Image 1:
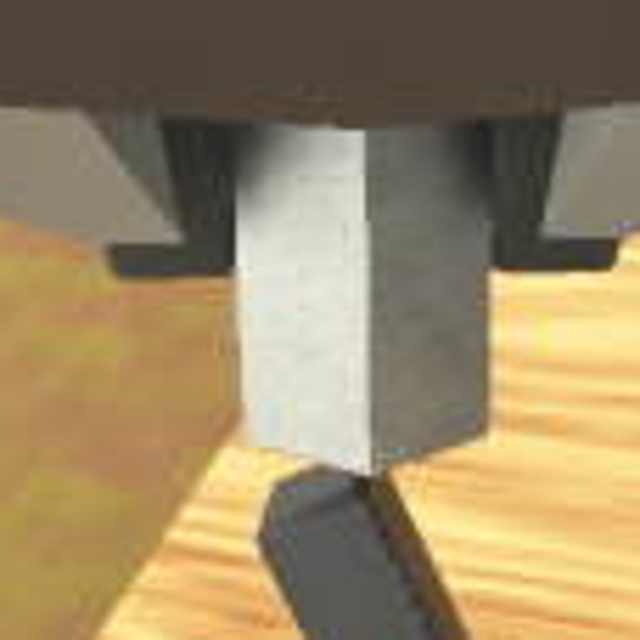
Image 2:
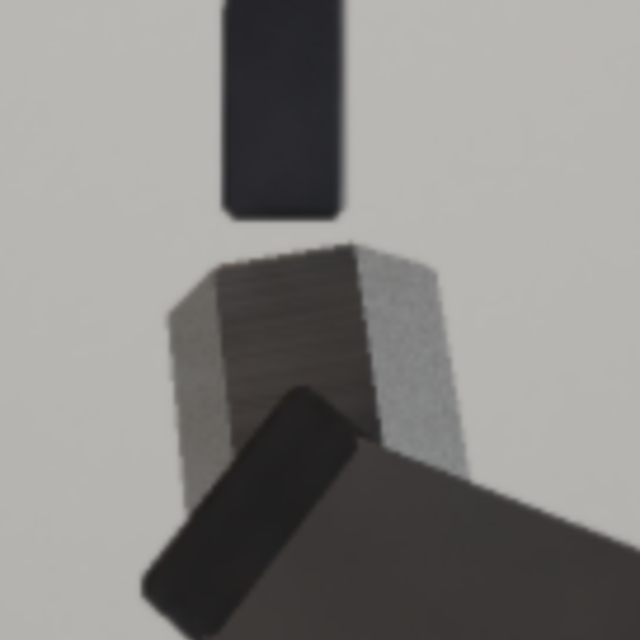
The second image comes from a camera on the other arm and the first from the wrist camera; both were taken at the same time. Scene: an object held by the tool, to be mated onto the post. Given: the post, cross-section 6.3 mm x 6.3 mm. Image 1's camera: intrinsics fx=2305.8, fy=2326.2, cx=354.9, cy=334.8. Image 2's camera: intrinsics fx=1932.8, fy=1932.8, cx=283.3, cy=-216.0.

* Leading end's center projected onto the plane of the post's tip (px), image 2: x=300, y=226
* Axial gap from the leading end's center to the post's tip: 3 mm
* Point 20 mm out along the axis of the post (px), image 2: x=283, y=610
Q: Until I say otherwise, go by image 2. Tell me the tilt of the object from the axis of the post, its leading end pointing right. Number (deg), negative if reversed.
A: -7
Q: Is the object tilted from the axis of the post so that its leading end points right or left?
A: Left
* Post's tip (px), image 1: x=311, y=484
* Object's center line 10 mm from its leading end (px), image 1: x=362, y=224
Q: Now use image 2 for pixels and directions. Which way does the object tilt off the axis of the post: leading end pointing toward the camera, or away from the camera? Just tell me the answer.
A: Away
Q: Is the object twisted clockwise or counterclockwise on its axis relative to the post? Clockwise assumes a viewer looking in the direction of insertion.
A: Counterclockwise
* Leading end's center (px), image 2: x=300, y=286
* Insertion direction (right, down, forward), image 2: [0.00, -1.00, 0.10]
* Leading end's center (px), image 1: x=364, y=408
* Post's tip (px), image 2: x=283, y=215
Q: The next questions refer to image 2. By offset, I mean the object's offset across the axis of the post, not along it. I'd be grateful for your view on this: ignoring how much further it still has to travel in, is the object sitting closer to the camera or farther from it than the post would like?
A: closer
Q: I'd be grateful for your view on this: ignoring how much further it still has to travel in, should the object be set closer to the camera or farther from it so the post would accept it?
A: farther
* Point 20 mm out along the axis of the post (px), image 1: x=134, y=132
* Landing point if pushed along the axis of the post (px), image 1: x=389, y=459
